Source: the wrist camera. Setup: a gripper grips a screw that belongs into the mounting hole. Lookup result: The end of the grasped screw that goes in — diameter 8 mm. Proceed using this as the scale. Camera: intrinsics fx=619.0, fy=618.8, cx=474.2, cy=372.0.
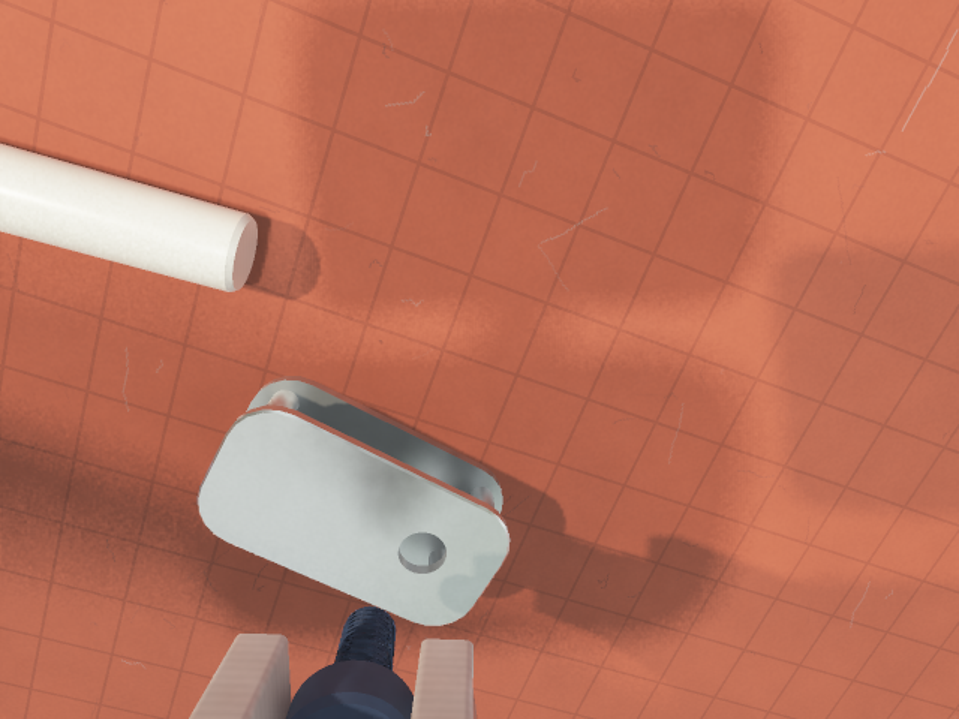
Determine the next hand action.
Swing the screw's back end 13° away from the camera, pivoting on its leading end. Shift the screw 7.2 mm right and 2.0 mm toward the camera. Then slide it straight in.
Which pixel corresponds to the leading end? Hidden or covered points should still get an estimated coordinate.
(369, 629)
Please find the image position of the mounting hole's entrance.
(422, 553)
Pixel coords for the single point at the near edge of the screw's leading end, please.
(372, 605)
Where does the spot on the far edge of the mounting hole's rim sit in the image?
(419, 573)
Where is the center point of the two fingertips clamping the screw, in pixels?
(356, 698)
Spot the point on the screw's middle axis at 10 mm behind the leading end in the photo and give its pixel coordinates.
(363, 667)
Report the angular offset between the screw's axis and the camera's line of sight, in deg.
28°
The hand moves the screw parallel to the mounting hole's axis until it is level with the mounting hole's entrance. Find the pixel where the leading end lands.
(380, 559)
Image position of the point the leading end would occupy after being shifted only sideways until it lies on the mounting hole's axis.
(418, 622)
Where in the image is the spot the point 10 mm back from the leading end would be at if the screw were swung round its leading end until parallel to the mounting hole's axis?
(361, 682)
